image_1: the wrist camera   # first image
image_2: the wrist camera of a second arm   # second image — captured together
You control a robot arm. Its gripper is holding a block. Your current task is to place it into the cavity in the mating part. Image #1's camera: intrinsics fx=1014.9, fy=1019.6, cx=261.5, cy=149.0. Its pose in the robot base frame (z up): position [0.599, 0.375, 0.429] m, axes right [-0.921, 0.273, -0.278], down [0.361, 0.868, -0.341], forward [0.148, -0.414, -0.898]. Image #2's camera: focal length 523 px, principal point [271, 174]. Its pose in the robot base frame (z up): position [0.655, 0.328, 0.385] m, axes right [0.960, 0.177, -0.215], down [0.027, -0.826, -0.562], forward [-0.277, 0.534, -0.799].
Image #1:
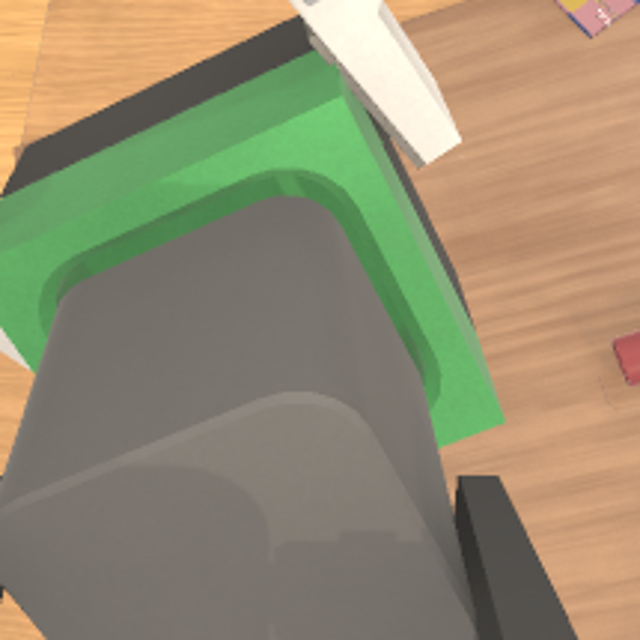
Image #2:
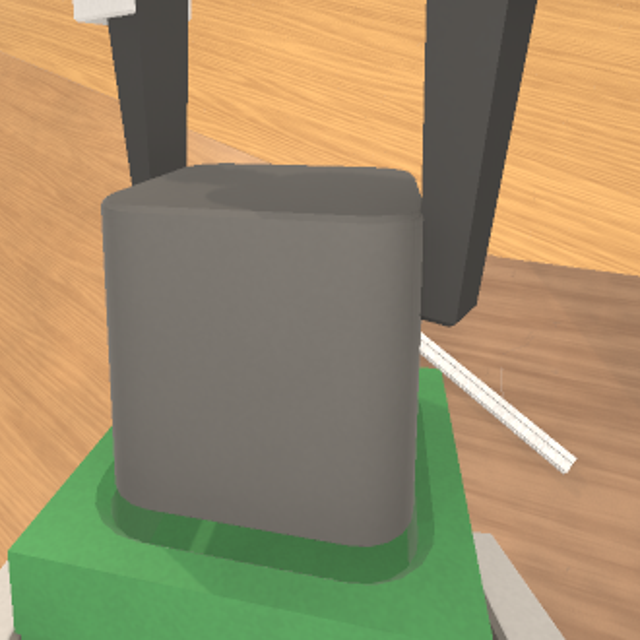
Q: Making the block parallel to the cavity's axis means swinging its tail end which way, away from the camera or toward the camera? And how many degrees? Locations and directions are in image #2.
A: 0°

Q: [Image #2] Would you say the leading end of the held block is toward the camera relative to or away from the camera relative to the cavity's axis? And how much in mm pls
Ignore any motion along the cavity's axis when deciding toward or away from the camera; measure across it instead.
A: toward, 0.1 mm

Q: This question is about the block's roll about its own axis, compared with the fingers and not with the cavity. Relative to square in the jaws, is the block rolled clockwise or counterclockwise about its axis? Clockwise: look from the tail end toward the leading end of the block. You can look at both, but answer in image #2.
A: counterclockwise
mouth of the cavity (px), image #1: [243, 350]
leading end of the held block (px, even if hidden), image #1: [242, 356]
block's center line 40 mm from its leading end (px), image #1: [237, 587]
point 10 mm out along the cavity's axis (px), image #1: [242, 394]
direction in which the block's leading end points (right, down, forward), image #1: [0.00, -0.41, 0.91]
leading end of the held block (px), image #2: [277, 429]
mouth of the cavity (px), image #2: [277, 437]
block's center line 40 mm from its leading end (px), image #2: [277, 191]
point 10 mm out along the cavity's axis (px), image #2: [277, 381]
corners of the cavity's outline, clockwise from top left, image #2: [199, 359], [408, 382], [423, 582], [85, 518]
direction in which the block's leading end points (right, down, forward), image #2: [0.00, 0.99, 0.15]
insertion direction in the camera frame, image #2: [0.00, 0.99, 0.15]
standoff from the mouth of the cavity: 1.6 mm
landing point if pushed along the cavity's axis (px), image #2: [277, 438]
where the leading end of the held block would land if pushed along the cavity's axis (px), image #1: [243, 349]
